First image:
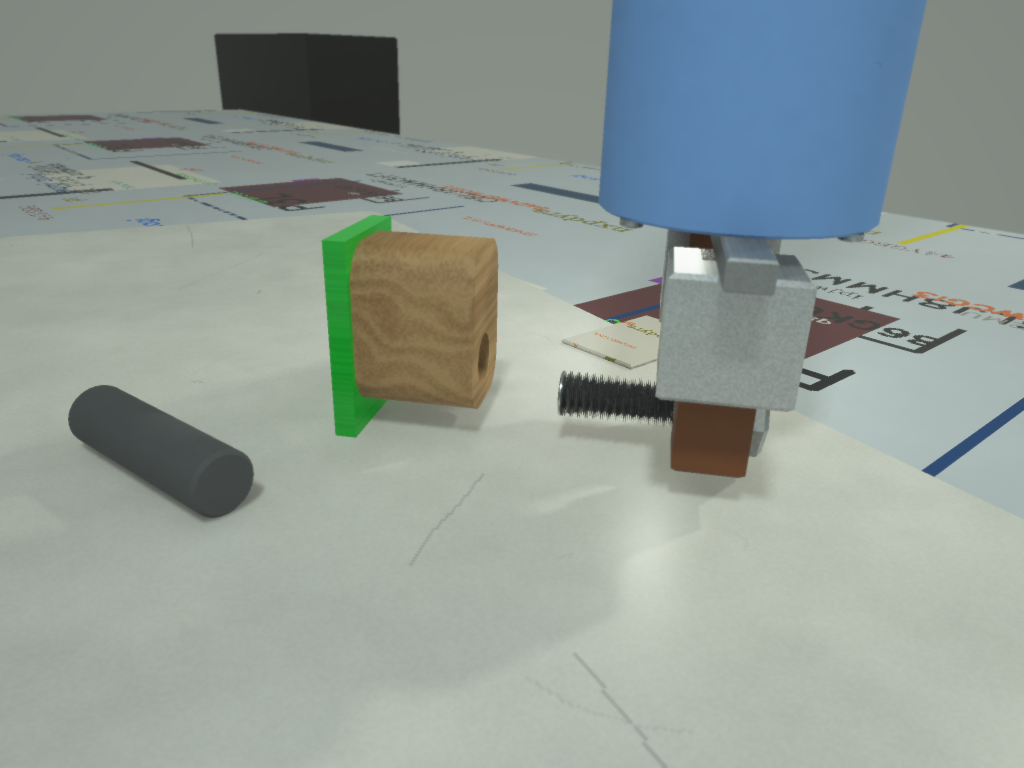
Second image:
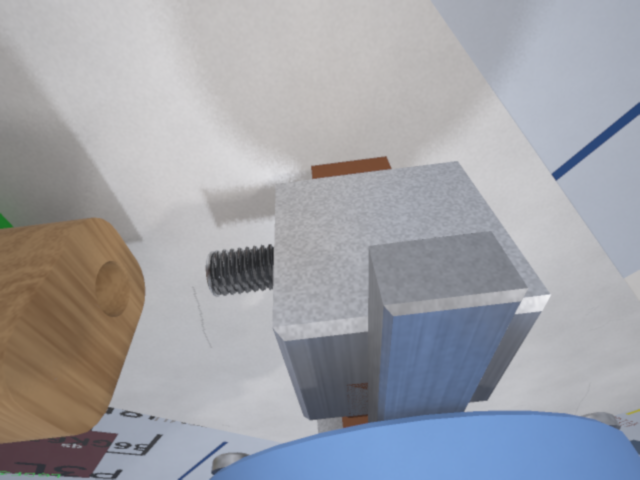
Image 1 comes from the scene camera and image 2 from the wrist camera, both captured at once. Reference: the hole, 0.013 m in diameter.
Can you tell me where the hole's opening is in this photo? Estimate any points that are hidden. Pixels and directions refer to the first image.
x=483, y=357
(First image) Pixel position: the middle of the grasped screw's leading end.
x=560, y=392
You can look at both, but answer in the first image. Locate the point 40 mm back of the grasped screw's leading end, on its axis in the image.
x=722, y=409
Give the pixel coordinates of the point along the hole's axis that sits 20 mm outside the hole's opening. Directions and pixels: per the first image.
x=560, y=364
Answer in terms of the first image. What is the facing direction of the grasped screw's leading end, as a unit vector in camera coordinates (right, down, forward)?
[-0.98, -0.10, 0.16]
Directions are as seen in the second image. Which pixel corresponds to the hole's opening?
x=114, y=288
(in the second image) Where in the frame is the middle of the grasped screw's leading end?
x=213, y=273
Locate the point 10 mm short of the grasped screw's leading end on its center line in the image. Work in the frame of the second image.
x=252, y=269
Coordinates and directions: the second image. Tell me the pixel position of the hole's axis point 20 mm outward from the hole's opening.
x=198, y=278
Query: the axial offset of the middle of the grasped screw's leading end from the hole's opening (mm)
21 mm
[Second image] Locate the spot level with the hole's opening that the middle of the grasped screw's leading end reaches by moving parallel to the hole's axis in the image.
x=131, y=283
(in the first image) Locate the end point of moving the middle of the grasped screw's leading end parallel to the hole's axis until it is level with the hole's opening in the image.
x=479, y=384
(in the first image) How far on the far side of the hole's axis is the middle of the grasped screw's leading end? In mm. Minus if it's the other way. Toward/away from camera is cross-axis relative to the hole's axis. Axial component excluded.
-3
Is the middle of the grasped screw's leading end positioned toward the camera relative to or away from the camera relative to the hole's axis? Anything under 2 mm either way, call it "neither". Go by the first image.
Toward
